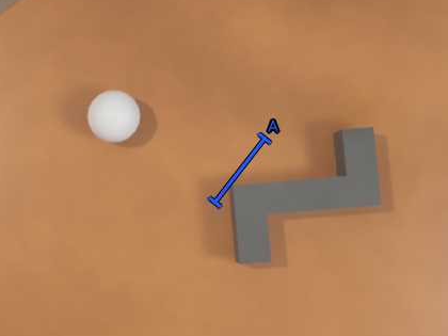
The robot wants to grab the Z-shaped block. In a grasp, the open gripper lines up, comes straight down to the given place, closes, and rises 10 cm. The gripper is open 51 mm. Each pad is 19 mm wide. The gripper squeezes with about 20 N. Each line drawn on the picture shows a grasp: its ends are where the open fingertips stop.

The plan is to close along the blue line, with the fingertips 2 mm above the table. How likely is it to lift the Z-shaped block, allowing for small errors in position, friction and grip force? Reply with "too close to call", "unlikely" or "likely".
unlikely
